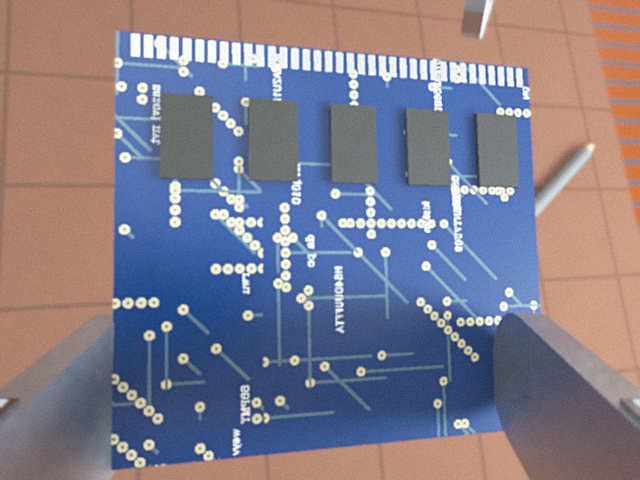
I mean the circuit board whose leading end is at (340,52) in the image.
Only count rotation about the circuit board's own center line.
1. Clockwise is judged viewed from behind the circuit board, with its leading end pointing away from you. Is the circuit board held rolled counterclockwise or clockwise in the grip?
Clockwise
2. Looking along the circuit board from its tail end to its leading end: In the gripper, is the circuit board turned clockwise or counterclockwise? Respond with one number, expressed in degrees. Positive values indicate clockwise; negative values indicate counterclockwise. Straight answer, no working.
14
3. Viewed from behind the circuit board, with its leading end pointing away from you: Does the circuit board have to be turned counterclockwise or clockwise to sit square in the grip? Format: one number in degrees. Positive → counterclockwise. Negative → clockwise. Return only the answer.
14
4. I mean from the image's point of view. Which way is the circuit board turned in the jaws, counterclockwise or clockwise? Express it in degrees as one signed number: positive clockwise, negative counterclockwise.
14
